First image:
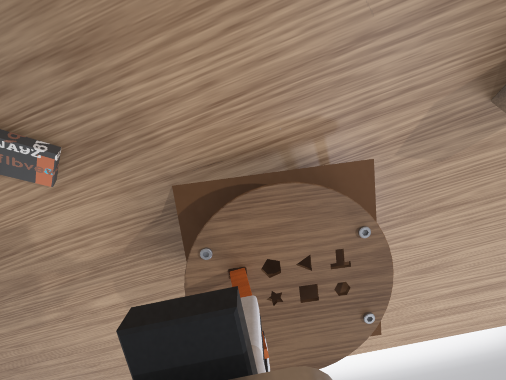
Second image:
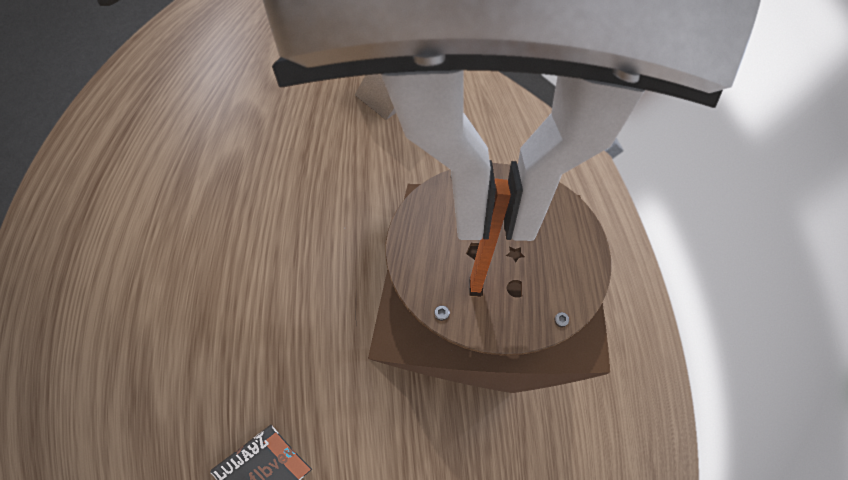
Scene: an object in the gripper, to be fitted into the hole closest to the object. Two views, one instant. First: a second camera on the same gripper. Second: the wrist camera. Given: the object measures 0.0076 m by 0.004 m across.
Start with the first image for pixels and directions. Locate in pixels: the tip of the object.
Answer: (237, 273)

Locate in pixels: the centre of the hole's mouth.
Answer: (237, 272)

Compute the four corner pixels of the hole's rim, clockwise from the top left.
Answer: (227, 269), (245, 267), (246, 276), (229, 278)

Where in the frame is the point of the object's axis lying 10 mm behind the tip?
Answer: (240, 285)

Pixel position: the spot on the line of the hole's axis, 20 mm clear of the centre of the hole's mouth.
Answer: (236, 296)

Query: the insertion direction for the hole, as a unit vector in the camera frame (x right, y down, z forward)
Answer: [-0.04, -0.20, 0.98]

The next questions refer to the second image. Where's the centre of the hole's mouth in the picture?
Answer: (476, 286)

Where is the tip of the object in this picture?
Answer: (475, 284)

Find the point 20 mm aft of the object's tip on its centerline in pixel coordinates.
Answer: (485, 251)

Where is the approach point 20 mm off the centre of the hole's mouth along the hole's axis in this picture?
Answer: (480, 258)

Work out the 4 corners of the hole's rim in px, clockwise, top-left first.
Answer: (470, 276), (482, 277), (481, 296), (469, 295)

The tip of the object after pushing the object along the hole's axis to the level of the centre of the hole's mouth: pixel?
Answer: (475, 285)

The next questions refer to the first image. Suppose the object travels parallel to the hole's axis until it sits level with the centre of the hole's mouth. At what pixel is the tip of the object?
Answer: (237, 272)

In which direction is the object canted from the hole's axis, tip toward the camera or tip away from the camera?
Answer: toward

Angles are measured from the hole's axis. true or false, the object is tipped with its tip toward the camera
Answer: true

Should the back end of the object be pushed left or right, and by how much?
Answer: Left, 9°

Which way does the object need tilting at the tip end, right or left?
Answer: Right

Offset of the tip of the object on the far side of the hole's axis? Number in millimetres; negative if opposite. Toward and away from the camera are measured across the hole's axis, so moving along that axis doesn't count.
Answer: -0.3
